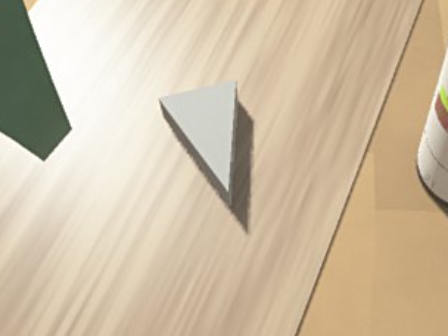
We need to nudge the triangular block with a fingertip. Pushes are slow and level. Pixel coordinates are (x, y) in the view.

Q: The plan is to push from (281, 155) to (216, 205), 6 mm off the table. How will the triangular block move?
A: It slides, and turns clockwise by about 15° (seen from above).
